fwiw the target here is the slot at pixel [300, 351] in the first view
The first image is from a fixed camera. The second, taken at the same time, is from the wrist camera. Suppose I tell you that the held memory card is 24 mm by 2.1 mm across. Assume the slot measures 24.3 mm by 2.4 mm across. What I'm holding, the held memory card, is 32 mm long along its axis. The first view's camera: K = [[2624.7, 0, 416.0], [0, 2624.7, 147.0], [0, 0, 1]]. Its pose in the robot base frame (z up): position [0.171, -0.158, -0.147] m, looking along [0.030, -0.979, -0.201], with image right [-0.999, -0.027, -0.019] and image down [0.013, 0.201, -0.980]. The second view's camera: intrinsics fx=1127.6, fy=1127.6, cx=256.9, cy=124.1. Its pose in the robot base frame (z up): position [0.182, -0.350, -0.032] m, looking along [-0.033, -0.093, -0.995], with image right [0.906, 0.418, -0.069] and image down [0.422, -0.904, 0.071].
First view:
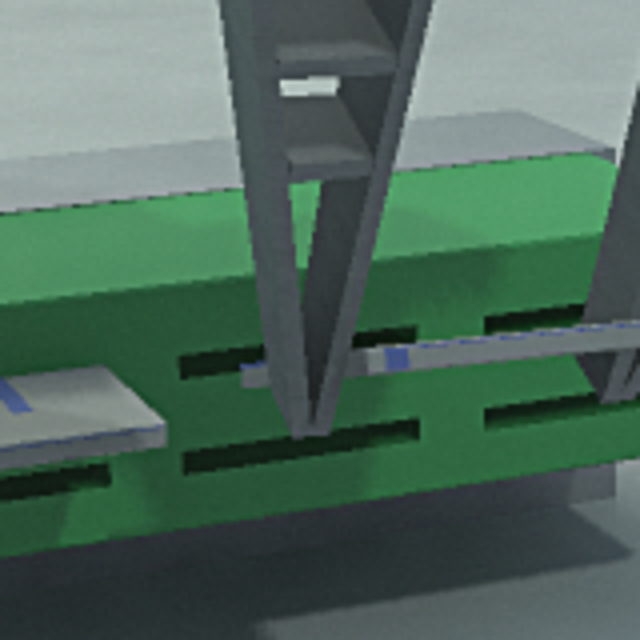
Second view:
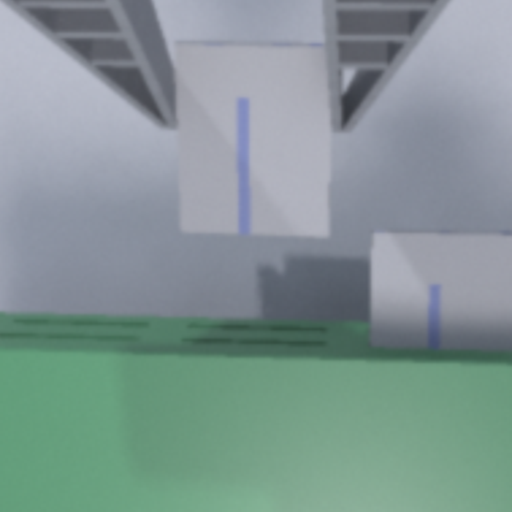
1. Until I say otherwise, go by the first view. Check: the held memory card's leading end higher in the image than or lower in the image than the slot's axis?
Higher
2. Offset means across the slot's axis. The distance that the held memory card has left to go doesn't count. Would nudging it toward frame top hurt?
Yes
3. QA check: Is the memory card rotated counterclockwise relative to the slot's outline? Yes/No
No
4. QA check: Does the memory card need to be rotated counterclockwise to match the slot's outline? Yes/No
Yes
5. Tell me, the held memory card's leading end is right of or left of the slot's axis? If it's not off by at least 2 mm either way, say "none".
none
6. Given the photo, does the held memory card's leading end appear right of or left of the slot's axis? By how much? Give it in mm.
Left, 0.4 mm
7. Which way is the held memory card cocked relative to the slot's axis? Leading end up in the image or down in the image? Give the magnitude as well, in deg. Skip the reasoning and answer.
Down, 17 degrees
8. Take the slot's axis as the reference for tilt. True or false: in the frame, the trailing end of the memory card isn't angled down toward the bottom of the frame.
True
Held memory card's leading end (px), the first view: [369, 363]
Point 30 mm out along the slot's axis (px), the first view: [421, 439]
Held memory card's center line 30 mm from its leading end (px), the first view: [502, 348]
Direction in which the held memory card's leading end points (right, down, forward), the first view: [-0.36, 0.12, 0.93]
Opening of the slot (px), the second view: [253, 341]
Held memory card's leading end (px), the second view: [255, 232]
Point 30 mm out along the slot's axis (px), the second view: [255, 162]
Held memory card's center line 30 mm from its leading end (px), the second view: [253, 55]
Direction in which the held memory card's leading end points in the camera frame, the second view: [0.01, 0.93, 0.36]
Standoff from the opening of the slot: 19.1 mm
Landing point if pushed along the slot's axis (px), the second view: [254, 348]
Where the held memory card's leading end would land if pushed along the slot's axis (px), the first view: [295, 313]
